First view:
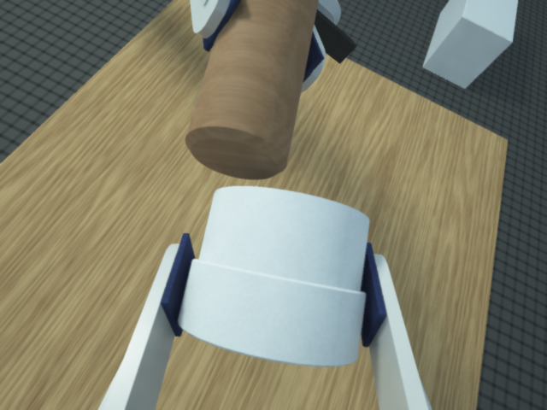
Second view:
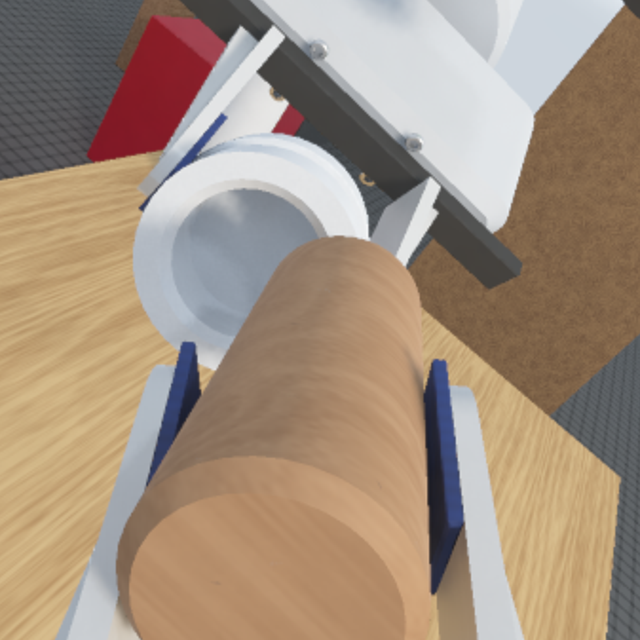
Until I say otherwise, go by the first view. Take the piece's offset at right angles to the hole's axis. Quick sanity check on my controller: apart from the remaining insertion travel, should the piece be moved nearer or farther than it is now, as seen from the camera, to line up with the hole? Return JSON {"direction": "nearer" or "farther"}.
{"direction": "farther"}
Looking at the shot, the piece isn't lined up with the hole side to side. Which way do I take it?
Right
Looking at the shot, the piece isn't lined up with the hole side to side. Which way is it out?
Left
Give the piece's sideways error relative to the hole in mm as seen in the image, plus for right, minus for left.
-17 mm
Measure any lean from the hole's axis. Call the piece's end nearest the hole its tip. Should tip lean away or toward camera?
away
